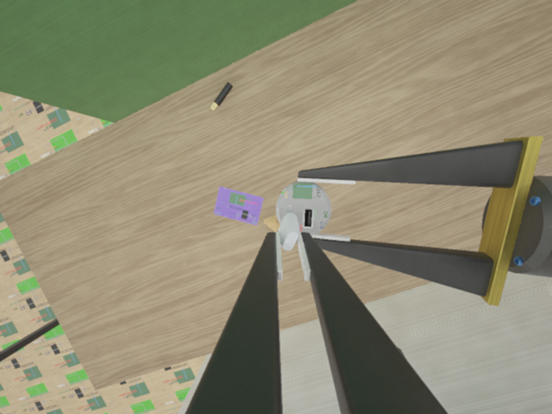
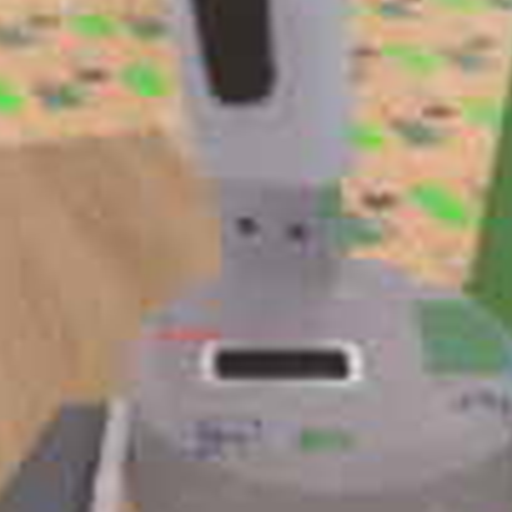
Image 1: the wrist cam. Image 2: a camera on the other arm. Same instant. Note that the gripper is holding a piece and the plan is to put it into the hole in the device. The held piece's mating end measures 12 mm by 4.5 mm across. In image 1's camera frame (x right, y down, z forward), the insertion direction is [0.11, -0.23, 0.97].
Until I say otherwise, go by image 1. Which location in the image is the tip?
(286, 216)

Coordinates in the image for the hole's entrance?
(308, 218)

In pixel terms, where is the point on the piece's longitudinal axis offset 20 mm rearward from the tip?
(288, 229)

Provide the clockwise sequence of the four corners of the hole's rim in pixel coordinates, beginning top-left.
(304, 209), (312, 209), (311, 227), (304, 226)

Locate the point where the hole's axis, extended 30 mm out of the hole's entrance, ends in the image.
(309, 232)

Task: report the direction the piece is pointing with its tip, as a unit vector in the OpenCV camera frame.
[-0.02, -0.35, 0.94]

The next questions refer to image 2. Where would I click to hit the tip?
(285, 262)

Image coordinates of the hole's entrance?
(281, 363)

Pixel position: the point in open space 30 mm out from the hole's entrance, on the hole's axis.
(289, 52)

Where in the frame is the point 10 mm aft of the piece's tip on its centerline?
(275, 179)

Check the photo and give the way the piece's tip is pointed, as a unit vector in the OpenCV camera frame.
[0.12, 0.80, 0.59]

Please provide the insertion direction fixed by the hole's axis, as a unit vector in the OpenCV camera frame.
[0.00, 0.87, 0.49]

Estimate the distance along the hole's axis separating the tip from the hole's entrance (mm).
2.3

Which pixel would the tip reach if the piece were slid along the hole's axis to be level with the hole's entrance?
(284, 282)

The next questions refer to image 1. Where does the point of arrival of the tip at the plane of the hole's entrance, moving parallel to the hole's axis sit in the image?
(286, 215)

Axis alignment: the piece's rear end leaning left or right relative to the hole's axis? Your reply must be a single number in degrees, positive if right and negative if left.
+8

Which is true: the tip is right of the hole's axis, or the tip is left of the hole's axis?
Left

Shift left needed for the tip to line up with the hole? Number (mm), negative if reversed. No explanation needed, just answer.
-14.9

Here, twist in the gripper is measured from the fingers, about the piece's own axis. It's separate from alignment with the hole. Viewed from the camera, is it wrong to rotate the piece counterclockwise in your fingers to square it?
No

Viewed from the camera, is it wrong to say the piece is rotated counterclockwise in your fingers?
Yes

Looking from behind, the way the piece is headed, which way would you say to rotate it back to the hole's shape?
Counterclockwise.

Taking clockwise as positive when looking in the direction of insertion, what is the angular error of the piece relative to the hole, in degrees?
22°

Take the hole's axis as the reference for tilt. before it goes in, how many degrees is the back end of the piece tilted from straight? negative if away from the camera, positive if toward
-7°
